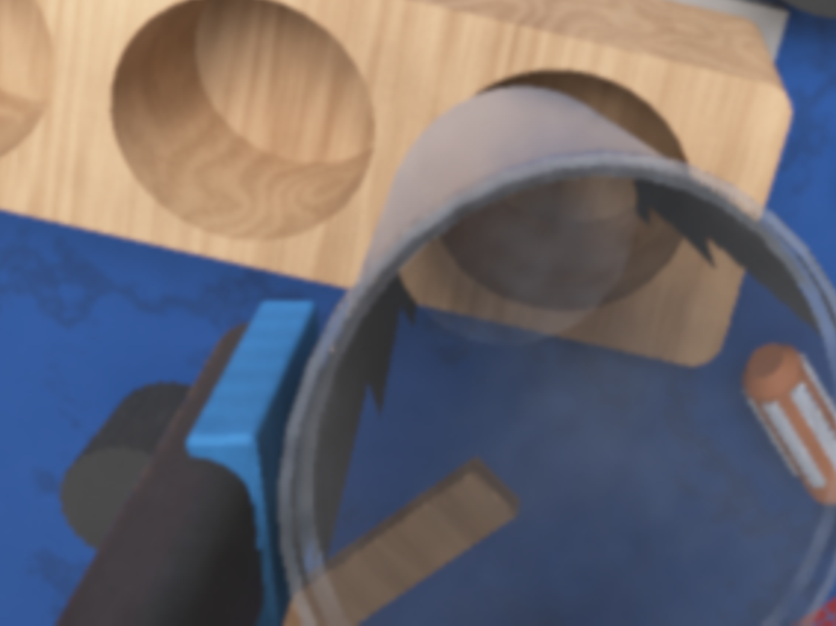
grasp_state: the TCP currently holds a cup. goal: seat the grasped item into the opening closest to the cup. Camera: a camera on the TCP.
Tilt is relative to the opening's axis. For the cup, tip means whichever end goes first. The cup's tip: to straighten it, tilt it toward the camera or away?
Toward, by 19°.

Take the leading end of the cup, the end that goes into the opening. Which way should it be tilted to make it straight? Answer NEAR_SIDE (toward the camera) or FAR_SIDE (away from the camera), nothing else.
NEAR_SIDE

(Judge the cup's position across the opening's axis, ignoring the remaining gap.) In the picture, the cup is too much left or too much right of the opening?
Too much left

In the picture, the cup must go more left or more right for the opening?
More right

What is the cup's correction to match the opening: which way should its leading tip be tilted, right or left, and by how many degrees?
Right, 10 degrees
